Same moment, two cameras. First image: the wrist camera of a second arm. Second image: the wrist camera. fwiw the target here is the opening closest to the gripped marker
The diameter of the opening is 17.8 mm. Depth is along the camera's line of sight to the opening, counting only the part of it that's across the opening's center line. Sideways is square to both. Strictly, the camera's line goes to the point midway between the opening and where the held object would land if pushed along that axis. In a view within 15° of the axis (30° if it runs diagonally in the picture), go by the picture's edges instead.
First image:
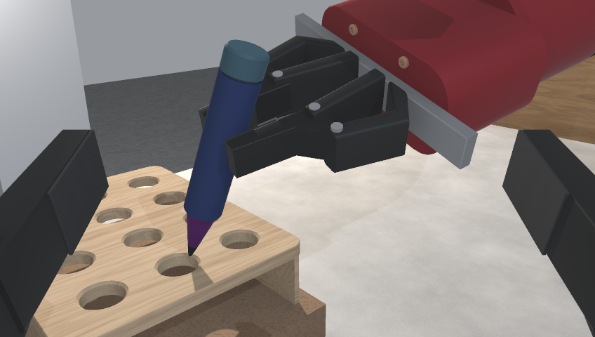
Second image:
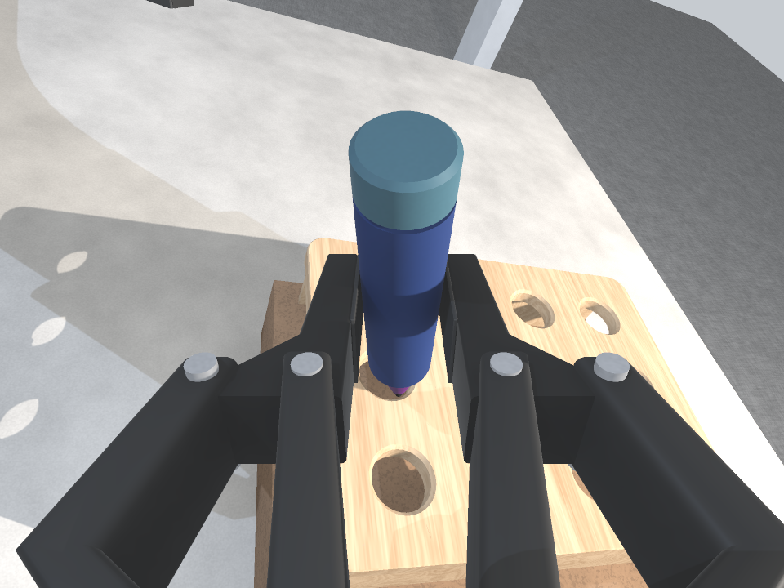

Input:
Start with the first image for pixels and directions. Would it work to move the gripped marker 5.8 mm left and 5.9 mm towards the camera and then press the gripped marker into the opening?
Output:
No. Swing the gripped marker's top 15 degrees left and 14 degrees away from the camera, pivoting on its leading end. Then make that move, and guide it straight in.
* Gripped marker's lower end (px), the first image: (190, 254)
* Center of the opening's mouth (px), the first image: (177, 264)
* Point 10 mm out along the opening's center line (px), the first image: (175, 244)
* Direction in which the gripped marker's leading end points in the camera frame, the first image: [-0.31, 0.82, 0.48]
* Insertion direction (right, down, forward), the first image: [0.00, 0.94, 0.35]
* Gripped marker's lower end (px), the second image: (398, 394)
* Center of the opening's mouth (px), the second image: (387, 372)
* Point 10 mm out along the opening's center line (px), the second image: (397, 356)
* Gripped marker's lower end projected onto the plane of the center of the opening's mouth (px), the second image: (398, 395)
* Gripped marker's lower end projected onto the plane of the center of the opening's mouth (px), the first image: (190, 255)
